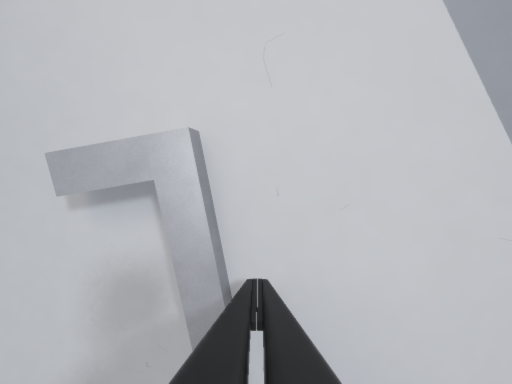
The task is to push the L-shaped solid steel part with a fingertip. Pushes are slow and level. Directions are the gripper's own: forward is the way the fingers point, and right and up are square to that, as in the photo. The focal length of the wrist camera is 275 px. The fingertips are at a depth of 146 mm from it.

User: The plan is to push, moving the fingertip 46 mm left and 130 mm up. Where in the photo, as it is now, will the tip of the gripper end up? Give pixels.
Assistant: (161, 18)

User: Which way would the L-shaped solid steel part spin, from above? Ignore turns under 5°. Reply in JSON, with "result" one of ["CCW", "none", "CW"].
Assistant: {"result": "none"}

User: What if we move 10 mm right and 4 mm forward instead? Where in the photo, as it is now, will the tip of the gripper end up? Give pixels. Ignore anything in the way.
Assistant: (275, 278)
